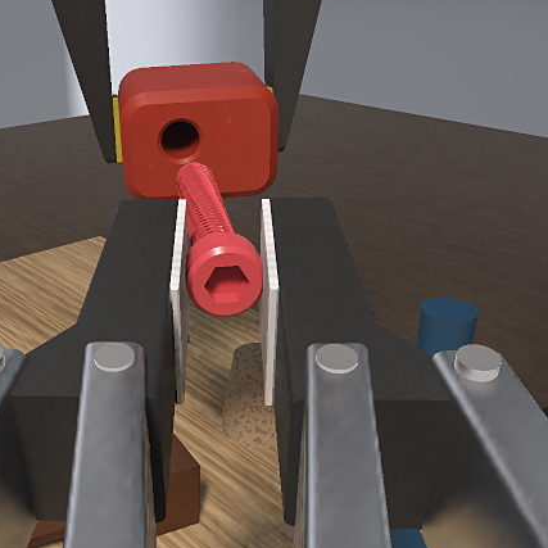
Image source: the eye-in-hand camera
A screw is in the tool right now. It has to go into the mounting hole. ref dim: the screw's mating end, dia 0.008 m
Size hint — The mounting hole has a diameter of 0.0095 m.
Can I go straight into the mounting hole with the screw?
Yes. It's lined up and straight, so slide it straight in.
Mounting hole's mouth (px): [180, 141]
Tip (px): [194, 179]
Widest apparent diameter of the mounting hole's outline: 39 px
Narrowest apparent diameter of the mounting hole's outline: 37 px
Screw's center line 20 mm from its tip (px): [205, 214]
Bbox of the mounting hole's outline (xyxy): [161, 122, 200, 160]
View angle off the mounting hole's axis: 17 deg
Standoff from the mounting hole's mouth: 28.4 mm
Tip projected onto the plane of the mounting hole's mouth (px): [182, 141]
